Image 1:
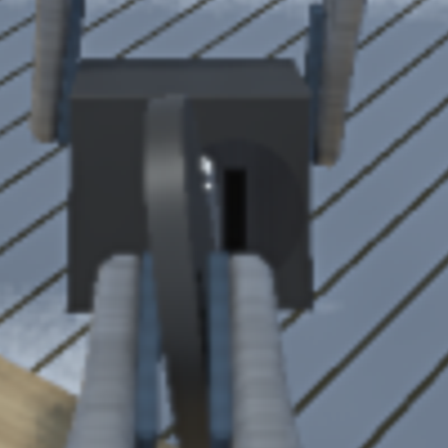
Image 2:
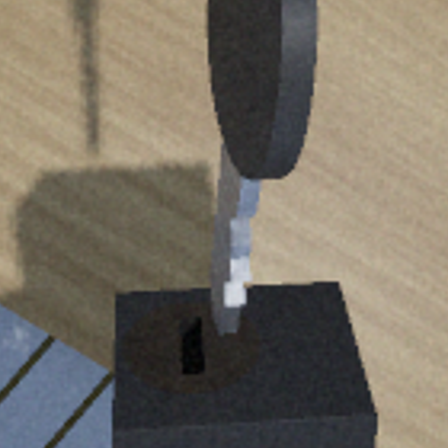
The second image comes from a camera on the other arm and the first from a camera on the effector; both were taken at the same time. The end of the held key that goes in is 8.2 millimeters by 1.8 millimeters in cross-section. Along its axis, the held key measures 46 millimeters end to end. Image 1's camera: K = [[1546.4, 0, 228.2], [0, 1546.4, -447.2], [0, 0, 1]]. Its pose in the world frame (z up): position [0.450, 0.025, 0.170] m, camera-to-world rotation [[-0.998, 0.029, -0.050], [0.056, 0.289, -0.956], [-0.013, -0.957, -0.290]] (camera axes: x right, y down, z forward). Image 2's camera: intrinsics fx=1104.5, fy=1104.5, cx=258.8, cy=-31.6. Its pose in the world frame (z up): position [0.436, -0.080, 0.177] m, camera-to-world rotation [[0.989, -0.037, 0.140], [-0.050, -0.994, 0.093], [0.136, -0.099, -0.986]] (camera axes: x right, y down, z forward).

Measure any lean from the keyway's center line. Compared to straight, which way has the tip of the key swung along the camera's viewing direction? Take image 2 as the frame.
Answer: Away from the camera
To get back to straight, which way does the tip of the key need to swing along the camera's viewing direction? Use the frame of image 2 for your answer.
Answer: Toward the camera
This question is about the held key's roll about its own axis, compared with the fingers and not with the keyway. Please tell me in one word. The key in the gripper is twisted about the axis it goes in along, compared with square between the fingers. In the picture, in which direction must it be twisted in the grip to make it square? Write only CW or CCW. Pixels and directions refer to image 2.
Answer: CW
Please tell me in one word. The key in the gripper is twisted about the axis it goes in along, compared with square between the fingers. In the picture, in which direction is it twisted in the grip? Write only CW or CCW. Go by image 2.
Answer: CCW
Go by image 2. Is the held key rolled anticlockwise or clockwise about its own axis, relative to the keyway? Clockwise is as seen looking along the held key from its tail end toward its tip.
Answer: Anticlockwise
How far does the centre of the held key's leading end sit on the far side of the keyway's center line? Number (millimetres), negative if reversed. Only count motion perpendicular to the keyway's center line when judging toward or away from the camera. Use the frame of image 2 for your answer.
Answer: -4
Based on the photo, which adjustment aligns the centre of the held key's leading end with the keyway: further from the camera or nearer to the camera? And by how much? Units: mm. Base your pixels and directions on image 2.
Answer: Further, 4 mm
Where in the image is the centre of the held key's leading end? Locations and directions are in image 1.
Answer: [206, 184]
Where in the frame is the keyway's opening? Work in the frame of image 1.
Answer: [235, 211]
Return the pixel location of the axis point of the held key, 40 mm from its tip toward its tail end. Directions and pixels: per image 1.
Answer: [183, 298]
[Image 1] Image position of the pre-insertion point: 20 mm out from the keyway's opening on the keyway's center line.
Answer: [246, 271]
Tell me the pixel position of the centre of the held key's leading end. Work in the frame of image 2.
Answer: [224, 324]
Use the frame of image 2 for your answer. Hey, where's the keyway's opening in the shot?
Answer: [191, 345]
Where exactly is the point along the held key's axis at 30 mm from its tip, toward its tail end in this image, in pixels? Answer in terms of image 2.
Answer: [252, 50]
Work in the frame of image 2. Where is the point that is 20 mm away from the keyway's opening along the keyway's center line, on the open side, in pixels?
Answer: [190, 175]
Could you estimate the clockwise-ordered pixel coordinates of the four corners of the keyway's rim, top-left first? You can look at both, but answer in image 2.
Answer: [179, 318], [200, 317], [205, 373], [182, 375]
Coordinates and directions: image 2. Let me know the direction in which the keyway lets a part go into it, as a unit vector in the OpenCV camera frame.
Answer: [-0.01, 0.94, 0.34]
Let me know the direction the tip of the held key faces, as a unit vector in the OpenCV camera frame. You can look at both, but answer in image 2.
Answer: [-0.09, 0.93, 0.37]
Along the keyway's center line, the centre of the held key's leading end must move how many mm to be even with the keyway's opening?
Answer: 5 mm
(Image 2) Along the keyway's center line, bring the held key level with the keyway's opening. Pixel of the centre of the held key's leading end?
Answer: [224, 369]
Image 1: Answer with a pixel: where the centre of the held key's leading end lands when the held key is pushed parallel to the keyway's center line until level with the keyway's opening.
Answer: [205, 171]
